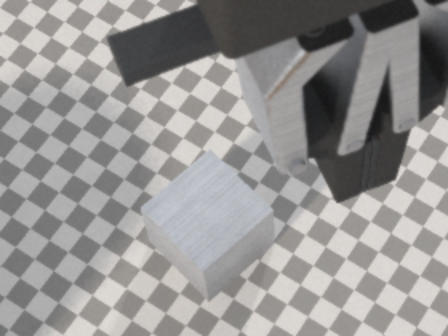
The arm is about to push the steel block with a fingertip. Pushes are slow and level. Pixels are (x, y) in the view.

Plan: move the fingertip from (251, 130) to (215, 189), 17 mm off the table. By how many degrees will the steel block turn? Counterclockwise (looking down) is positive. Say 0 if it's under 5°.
15
